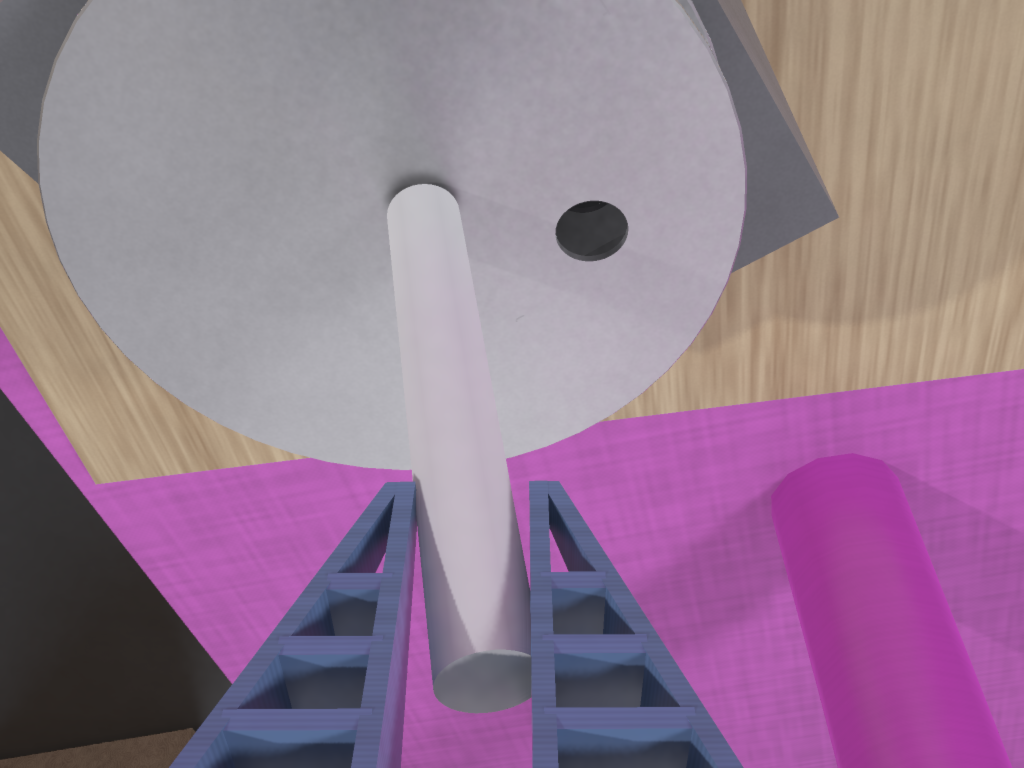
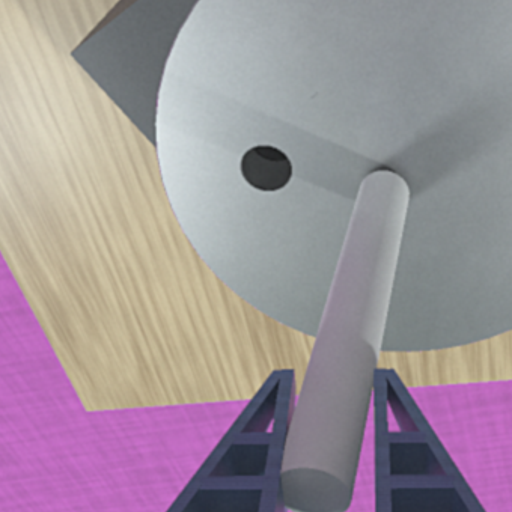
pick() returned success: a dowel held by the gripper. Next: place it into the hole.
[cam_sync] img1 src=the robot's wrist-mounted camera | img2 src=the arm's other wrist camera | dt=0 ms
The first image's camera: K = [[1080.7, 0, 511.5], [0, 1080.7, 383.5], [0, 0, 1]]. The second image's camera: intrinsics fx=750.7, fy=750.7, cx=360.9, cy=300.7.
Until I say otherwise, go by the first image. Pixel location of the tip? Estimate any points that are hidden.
[423, 215]

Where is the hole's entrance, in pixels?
[591, 231]

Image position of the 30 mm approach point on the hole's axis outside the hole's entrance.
[609, 350]

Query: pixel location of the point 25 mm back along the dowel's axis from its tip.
[437, 313]

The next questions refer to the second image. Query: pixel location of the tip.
[384, 193]

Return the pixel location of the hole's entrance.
[266, 168]

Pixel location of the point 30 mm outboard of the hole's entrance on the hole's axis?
[245, 242]

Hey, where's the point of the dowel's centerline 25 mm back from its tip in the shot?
[369, 254]

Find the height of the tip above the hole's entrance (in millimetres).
2

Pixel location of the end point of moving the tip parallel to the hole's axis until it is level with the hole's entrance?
[384, 189]

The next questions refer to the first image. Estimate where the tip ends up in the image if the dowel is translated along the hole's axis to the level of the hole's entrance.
[423, 209]

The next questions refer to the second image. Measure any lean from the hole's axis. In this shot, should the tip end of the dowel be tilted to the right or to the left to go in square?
It should be tilted to the left.

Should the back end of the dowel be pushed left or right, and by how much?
Right, 6°

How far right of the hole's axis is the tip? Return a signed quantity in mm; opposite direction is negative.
28
